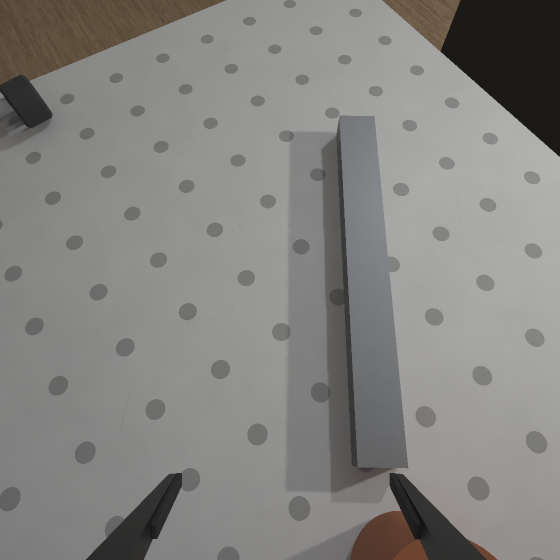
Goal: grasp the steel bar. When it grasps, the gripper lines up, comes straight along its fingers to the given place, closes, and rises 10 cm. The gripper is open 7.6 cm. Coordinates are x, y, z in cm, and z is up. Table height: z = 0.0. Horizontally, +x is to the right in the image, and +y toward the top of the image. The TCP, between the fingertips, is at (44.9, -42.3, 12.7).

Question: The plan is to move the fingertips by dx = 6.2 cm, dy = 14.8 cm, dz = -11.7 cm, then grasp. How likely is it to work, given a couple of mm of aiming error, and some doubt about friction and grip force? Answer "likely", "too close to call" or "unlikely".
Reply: too close to call

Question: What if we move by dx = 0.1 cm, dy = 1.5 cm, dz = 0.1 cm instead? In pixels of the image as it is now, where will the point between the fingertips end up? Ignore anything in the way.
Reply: (288, 433)

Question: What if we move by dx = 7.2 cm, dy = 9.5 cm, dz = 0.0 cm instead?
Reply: (441, 248)

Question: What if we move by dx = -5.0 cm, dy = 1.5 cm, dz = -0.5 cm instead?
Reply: (158, 434)

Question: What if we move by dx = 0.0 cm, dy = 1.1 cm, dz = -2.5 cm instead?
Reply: (285, 446)
